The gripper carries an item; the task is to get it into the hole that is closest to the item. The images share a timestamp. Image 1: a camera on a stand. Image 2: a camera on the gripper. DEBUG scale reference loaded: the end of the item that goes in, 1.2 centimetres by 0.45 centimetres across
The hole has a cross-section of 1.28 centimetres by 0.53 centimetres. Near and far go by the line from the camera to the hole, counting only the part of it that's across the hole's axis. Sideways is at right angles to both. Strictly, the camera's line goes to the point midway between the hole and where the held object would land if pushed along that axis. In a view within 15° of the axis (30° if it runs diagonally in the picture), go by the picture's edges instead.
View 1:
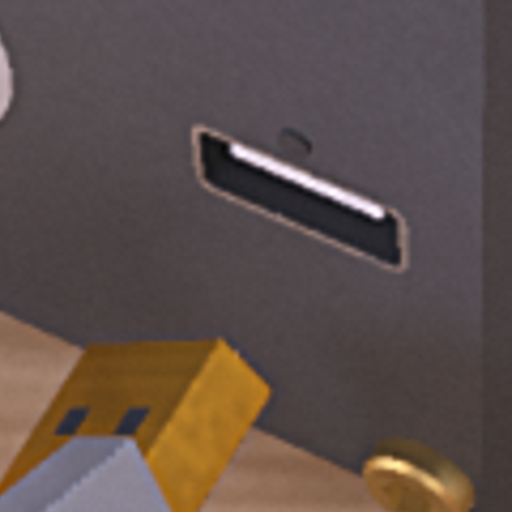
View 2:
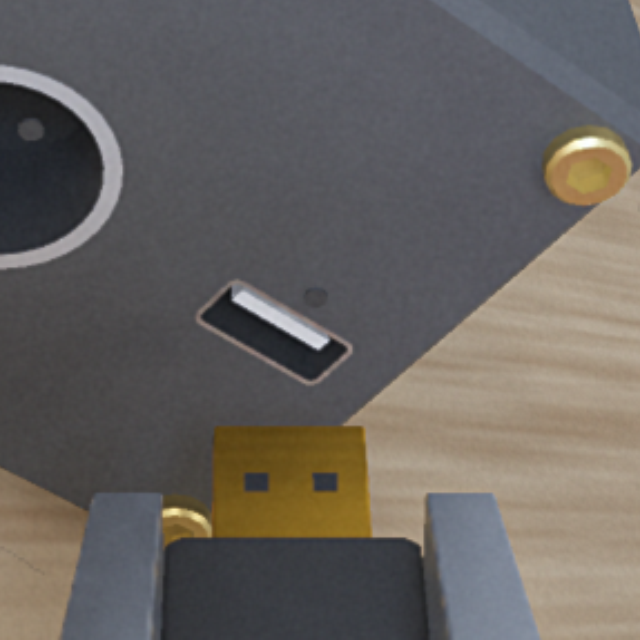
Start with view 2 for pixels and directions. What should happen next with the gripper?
Swing the item's back end 2.7° towards the camera, pivoting on its tip. Roll it 39.0° clockwise, as seen from its back end. Move the item 0.1 cm left and 0.1 cm away from the camera. Then slide it straight in.
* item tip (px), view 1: (180, 365)
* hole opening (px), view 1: (299, 198)
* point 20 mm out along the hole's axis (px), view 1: (117, 469)
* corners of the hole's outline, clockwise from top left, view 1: (198, 127), (399, 215), (401, 269), (203, 182)
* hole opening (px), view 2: (274, 333)
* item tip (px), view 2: (289, 442)
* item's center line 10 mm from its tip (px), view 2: (291, 546)
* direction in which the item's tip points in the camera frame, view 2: [0.00, -0.60, 0.80]
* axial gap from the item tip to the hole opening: 1.3 cm
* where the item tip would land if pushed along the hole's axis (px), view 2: (281, 326)
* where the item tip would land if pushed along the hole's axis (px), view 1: (299, 189)
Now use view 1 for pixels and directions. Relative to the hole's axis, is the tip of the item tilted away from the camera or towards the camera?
towards
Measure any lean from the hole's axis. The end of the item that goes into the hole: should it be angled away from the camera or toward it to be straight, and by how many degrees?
Away from the camera, 2.8°
